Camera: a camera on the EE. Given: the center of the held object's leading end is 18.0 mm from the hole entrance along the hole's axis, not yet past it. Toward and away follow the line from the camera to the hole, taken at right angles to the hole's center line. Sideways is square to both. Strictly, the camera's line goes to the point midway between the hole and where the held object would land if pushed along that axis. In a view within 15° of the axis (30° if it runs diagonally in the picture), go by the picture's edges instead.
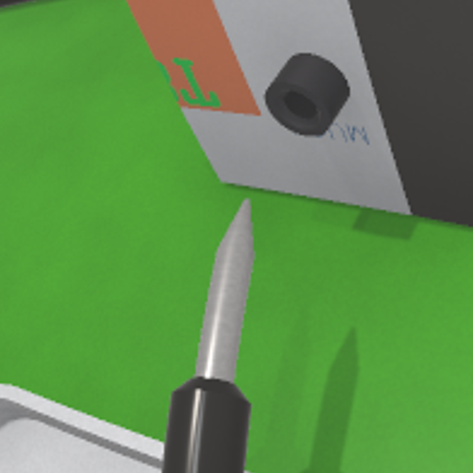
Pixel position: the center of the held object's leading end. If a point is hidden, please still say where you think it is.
(247, 200)
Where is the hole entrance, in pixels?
(297, 110)
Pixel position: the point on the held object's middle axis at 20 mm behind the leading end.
(218, 349)
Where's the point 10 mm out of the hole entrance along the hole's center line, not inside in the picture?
(263, 161)
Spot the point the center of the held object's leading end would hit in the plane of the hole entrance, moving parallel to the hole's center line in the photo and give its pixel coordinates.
(309, 102)
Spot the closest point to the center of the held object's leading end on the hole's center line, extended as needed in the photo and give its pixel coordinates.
(236, 206)
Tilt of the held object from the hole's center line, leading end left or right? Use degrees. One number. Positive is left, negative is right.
17
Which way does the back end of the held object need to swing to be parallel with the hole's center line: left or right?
Left
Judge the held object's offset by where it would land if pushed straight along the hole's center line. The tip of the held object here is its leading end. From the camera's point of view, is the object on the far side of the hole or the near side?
The near side
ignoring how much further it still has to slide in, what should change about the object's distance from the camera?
make it farther
